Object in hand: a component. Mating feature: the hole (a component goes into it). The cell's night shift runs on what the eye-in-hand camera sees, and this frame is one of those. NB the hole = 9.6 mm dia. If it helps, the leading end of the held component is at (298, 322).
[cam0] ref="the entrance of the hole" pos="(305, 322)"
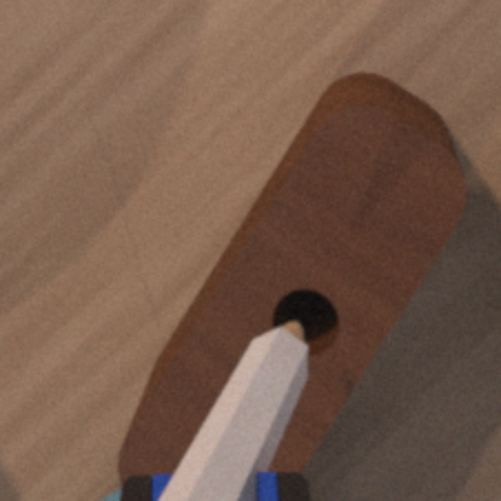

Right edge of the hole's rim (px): (338, 328)
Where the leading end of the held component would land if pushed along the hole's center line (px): (300, 302)
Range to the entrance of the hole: 20.2 cm
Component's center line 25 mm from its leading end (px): (263, 390)

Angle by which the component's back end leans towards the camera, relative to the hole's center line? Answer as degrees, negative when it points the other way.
0
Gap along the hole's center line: 8 mm

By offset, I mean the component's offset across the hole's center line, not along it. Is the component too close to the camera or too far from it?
Too close

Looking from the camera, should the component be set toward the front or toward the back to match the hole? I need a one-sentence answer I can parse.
It should be set toward the back.
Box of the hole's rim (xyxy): [272, 288, 339, 356]
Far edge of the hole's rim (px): (301, 356)
